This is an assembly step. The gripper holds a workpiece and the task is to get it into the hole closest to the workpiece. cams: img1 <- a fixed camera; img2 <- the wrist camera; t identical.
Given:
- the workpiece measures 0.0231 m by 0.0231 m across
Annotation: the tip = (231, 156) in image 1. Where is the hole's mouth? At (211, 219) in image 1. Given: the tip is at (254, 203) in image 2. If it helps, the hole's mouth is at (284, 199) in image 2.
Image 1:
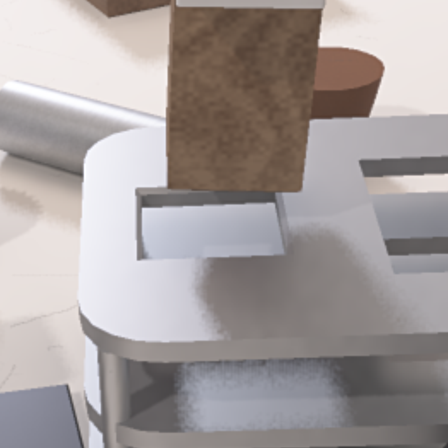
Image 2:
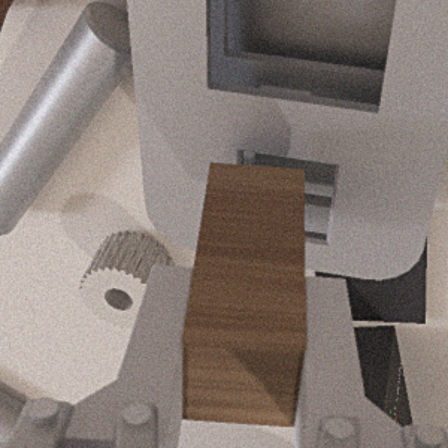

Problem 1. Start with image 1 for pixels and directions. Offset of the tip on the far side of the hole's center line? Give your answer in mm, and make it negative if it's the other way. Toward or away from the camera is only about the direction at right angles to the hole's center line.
6.6
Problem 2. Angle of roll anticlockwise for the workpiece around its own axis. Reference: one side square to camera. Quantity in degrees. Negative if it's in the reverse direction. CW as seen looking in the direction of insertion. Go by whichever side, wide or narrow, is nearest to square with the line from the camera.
5
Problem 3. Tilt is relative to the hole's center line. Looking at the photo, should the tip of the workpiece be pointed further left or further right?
It should be pointed further right.
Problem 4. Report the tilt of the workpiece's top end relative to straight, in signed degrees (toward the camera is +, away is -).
+10°
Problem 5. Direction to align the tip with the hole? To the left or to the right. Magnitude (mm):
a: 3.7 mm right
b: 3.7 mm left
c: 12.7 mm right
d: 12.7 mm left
b
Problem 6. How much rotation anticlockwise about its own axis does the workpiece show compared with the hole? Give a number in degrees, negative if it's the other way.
-1
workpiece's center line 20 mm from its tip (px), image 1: (238, 61)
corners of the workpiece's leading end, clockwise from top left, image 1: (172, 121), (285, 123), (293, 192), (173, 189)
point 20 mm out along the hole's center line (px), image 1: (209, 117)
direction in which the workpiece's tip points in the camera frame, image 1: [0.01, 0.78, 0.62]
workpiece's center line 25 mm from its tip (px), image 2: (250, 262)
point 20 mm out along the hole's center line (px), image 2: (270, 245)
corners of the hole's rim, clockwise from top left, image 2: (240, 152), (335, 166), (326, 242), (239, 228)
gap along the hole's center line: 9.2 mm
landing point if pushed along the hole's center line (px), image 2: (261, 182)
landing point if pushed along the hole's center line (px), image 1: (231, 201)
